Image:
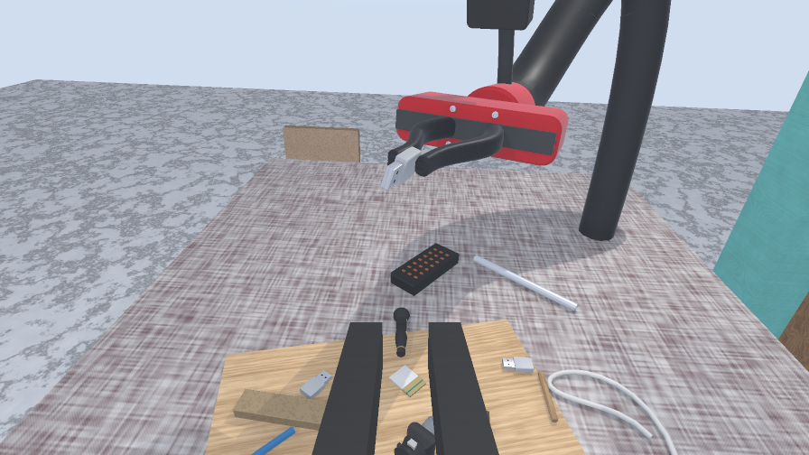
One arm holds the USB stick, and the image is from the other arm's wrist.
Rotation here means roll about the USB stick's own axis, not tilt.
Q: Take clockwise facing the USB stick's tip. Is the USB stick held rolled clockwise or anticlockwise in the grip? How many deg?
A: Clockwise, 16°
